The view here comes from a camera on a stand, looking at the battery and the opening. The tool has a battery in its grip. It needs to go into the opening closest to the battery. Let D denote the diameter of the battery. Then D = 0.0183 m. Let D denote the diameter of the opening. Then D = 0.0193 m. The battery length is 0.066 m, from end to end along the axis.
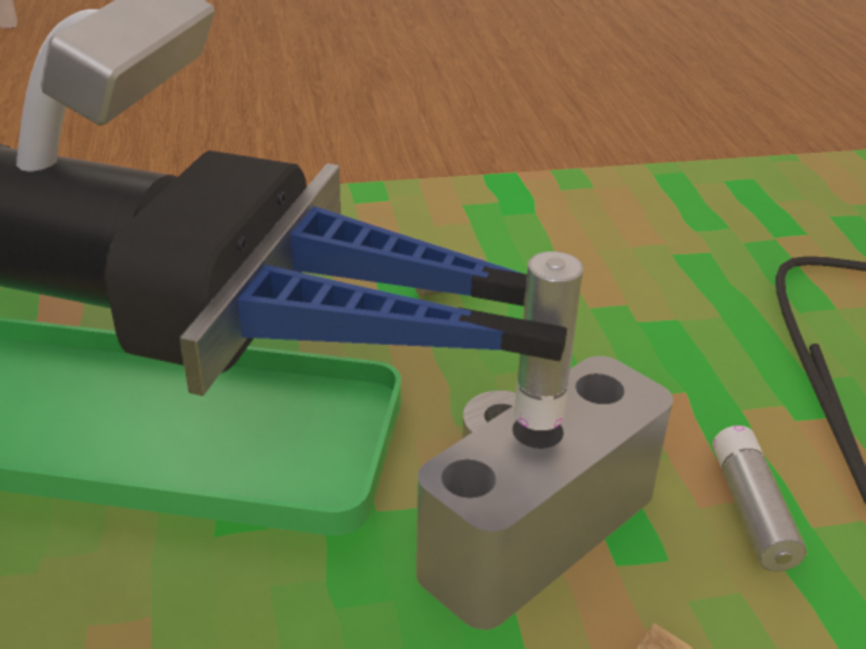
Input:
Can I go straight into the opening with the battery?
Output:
Yes. It's lined up and straight, so guide it straight in.
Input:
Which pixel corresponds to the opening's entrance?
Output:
[537, 430]
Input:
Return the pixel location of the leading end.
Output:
[538, 414]
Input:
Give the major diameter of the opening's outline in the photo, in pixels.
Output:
52 px
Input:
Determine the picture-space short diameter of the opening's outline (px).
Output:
34 px
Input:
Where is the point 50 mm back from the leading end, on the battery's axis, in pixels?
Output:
[551, 302]
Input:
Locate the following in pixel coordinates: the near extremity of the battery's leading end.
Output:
[537, 430]
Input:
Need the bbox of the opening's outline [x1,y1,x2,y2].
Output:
[512, 414, 563, 448]
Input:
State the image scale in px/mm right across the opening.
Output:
2.7
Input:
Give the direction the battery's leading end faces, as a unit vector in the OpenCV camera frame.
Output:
[-0.02, 0.81, 0.59]
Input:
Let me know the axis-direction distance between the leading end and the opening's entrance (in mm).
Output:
8.1 mm
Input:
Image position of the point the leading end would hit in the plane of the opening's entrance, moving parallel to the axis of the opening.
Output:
[537, 430]
